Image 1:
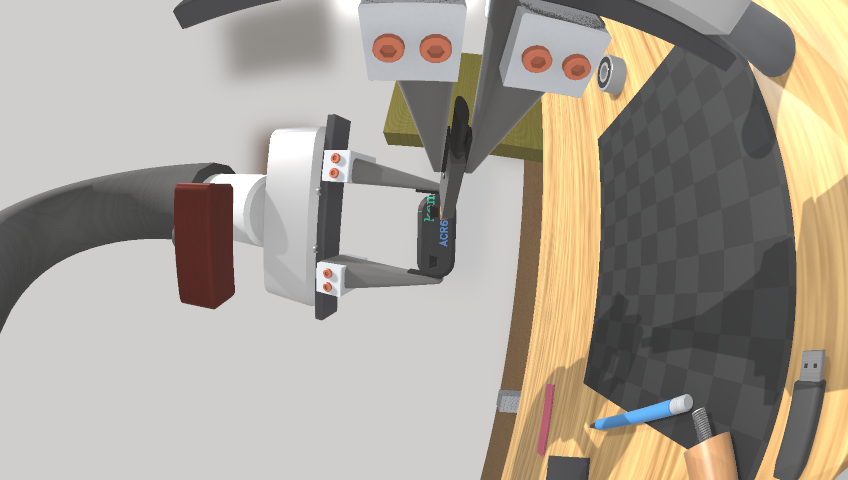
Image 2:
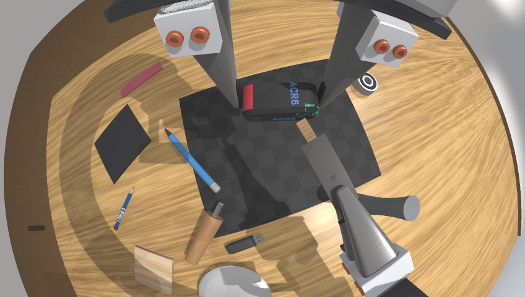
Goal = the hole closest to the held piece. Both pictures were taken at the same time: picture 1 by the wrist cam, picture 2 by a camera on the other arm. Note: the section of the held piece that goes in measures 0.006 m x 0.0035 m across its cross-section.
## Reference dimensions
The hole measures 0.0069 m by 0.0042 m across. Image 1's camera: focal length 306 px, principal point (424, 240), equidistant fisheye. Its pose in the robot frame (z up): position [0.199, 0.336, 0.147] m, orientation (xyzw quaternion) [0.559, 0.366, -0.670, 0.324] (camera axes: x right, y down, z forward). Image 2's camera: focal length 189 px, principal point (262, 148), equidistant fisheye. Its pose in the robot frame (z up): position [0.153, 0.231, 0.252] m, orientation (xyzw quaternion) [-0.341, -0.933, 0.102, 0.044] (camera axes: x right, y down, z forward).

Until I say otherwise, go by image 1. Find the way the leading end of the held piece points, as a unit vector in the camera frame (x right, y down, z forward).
[-0.02, 0.35, 0.93]
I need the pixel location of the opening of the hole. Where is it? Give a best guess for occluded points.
(434, 212)
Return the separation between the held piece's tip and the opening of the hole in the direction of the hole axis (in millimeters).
1.6
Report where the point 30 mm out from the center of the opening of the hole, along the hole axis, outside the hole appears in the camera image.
(435, 216)
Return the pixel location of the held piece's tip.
(443, 215)
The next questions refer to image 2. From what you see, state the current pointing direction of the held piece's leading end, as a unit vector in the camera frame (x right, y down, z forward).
[-0.50, -0.86, 0.11]
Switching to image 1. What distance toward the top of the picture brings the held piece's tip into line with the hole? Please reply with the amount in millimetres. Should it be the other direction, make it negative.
1.0
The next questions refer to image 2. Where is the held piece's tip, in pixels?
(300, 121)
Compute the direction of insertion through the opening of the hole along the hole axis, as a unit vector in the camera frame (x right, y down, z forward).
[-0.02, -0.99, 0.12]
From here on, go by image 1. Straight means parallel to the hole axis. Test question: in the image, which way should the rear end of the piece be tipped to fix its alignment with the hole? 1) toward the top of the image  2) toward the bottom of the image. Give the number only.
2
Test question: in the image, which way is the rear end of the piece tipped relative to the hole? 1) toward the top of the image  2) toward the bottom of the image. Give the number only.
1
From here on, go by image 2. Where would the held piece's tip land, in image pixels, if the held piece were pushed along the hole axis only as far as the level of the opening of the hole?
(300, 118)
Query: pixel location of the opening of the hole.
(302, 115)
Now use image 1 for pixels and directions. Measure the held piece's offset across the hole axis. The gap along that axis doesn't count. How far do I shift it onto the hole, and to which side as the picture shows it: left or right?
4.4 mm to the left
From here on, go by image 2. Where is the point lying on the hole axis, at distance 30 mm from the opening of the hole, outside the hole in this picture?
(305, 172)
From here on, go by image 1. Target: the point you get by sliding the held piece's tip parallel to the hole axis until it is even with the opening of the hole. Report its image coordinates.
(443, 215)
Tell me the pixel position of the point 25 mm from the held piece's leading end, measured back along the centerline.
(448, 189)
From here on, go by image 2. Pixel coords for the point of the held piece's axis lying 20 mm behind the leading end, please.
(319, 152)
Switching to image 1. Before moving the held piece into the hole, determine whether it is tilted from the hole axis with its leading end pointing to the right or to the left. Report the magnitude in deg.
2 degrees left
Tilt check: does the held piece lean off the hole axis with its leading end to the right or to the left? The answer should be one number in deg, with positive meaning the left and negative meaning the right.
2
